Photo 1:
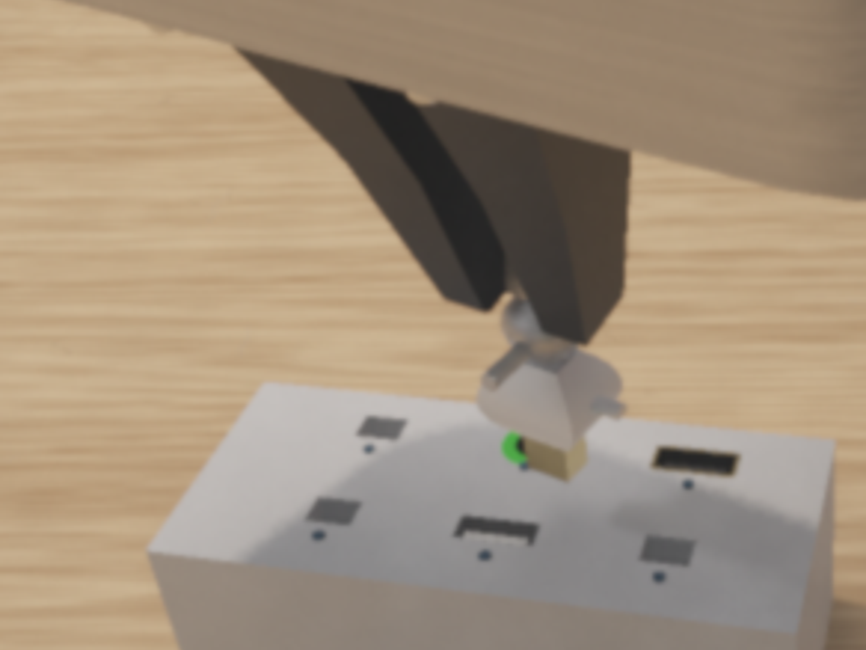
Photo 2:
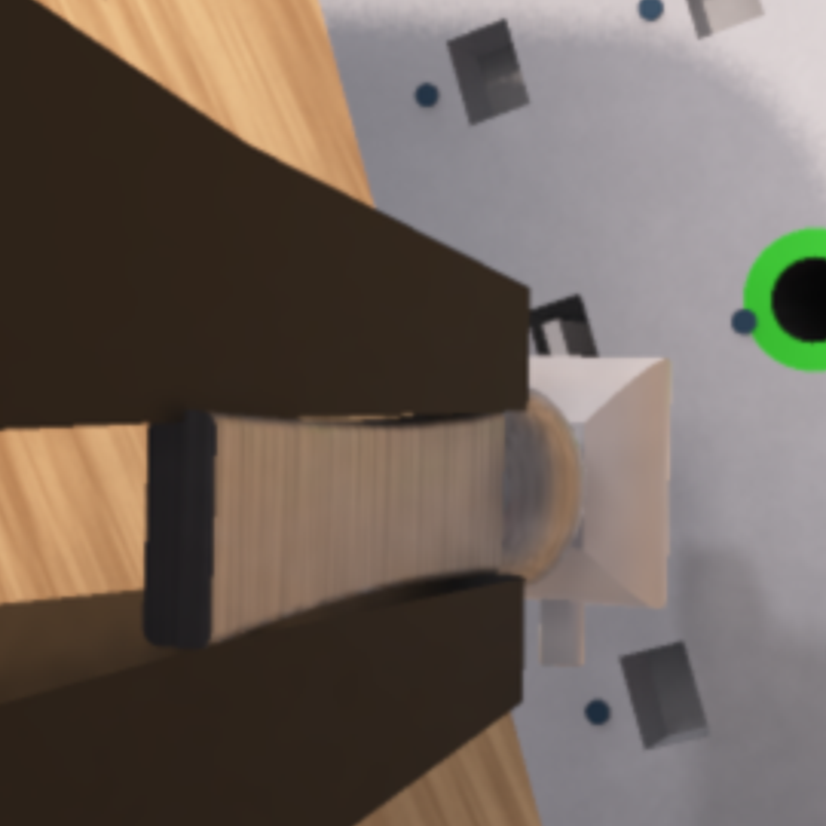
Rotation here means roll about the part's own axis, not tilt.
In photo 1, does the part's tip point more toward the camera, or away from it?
away
